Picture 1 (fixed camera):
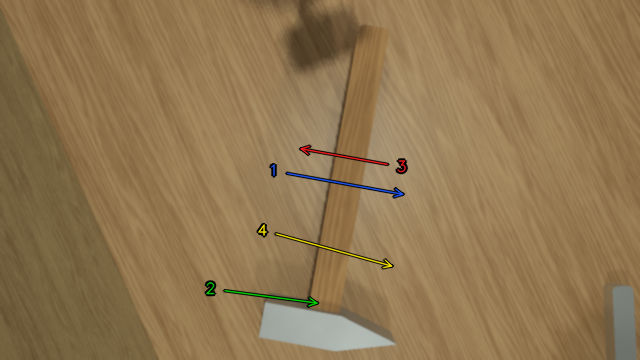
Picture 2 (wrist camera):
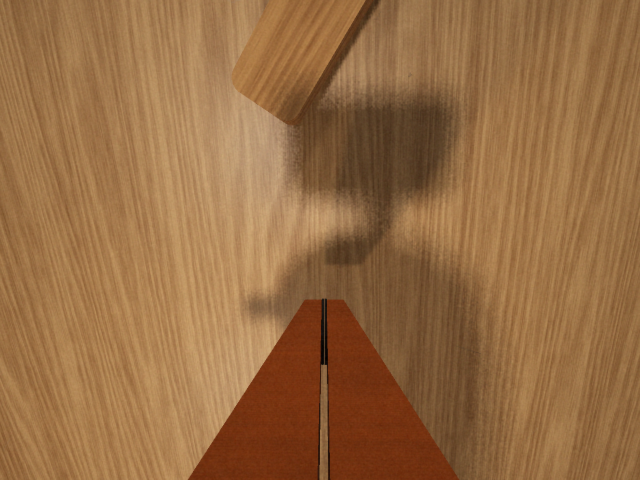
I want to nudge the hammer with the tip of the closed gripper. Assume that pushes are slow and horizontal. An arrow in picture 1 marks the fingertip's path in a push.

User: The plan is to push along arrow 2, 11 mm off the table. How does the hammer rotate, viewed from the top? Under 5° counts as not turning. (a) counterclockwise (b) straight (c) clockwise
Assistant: b
